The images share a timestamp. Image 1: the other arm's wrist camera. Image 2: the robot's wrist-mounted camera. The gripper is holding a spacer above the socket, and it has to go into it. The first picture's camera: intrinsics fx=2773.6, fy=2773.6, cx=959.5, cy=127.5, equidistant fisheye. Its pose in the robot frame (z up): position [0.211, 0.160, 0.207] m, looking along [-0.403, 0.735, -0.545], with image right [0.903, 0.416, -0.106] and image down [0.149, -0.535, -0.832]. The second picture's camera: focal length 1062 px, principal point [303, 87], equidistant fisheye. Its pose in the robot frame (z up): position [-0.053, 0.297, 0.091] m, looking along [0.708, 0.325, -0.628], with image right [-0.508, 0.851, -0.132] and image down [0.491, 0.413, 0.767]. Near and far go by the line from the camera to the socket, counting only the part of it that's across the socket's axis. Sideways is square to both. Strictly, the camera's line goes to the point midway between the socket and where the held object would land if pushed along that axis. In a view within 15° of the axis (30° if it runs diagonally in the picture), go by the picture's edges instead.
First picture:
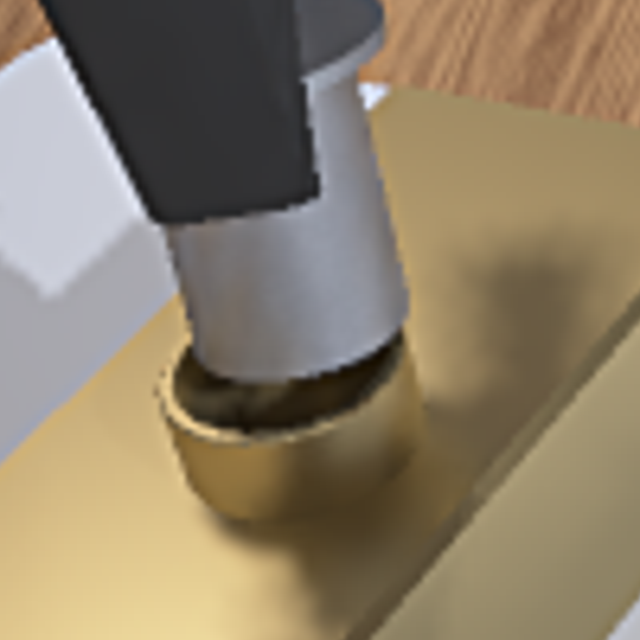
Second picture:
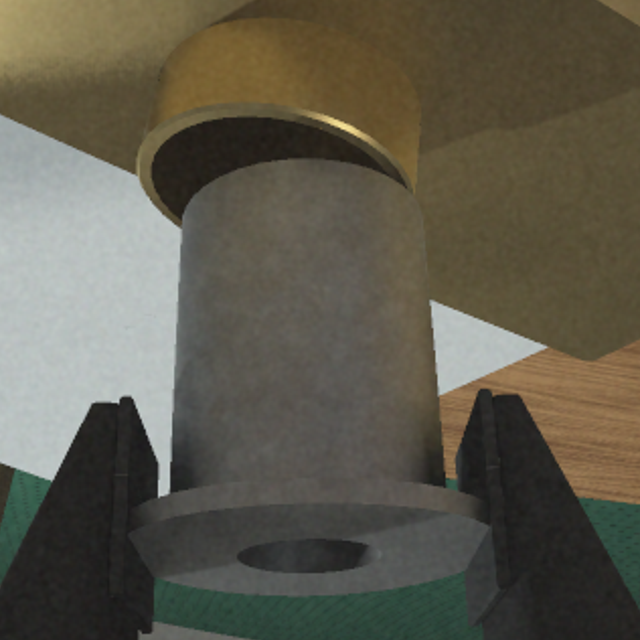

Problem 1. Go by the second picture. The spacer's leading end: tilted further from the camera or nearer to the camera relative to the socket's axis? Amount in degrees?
1 deg further

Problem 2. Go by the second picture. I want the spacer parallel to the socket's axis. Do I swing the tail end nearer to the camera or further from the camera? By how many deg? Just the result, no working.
1 deg further

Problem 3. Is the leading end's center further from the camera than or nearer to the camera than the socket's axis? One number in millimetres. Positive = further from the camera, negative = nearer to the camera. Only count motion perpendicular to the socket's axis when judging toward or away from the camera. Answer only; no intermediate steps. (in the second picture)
2

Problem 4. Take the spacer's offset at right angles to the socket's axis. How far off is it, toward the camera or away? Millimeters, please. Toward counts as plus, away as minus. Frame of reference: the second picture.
-2 mm
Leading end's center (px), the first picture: [303, 325]
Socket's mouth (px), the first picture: [280, 360]
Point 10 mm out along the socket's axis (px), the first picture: [257, 287]
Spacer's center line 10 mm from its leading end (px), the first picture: [282, 244]
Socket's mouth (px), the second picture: [273, 193]
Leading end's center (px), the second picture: [302, 228]
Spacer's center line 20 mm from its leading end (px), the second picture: [306, 412]
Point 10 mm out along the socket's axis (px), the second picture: [257, 280]
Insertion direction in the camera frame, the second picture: [0.13, -0.77, 0.63]
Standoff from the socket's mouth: 2 mm
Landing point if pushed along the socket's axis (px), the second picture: [304, 212]
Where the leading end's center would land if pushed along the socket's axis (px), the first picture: [307, 339]

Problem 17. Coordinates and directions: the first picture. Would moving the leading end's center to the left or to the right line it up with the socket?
Left
